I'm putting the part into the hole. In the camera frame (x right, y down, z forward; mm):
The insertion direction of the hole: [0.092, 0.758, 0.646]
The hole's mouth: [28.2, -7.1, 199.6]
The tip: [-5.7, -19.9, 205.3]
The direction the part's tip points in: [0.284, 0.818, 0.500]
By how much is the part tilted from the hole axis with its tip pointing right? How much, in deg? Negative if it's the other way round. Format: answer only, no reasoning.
11
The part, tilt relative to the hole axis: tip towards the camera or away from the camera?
Towards
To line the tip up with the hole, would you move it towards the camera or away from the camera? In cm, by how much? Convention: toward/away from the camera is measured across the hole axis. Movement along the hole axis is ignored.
Towards, 1.26 cm
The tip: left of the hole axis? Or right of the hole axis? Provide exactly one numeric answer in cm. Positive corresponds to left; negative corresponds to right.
3.32
